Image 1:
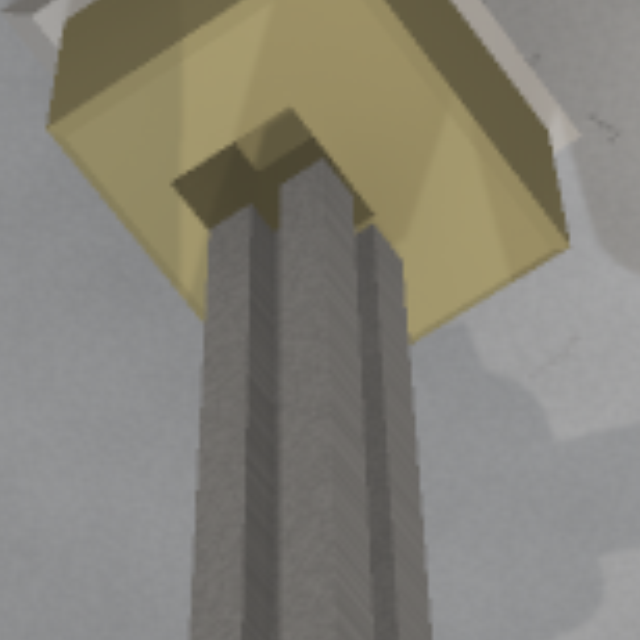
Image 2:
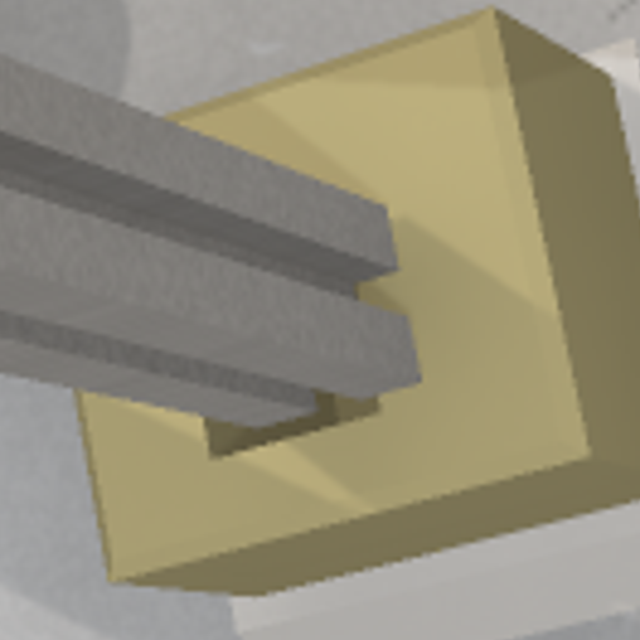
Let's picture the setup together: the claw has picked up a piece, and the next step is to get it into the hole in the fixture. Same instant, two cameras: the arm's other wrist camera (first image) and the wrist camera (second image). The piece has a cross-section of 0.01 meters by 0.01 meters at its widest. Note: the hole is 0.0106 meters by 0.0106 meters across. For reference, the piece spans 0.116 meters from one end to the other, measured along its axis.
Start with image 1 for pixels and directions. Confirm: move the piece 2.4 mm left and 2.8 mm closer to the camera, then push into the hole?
Yes. It's already straight, so go ahead.

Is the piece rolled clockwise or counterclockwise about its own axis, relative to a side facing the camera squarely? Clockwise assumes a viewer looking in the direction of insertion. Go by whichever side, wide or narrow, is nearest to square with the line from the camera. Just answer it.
Counterclockwise
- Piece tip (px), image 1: (305, 245)
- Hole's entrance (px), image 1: (272, 199)
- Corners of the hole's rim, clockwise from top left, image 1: (169, 183), (290, 105), (375, 215), (255, 290)
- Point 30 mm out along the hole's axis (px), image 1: (271, 408)
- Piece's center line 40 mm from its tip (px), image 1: (310, 548)
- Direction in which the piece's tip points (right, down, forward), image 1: [0.05, -0.39, 0.92]
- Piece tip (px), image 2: (321, 318)
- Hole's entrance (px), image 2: (277, 345)
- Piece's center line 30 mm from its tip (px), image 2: (59, 239)
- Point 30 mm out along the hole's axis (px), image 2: (12, 273)
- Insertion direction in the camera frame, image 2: [0.46, 0.09, 0.88]
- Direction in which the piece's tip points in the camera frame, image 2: [0.46, 0.09, 0.88]
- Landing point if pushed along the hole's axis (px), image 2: (335, 322)
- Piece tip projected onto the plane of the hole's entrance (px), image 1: (305, 234)

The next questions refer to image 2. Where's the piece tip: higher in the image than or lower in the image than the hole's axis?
Higher

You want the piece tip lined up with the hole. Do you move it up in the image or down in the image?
Down

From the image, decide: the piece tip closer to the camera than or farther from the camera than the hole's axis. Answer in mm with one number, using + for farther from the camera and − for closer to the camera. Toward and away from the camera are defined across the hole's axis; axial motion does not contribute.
-3.0
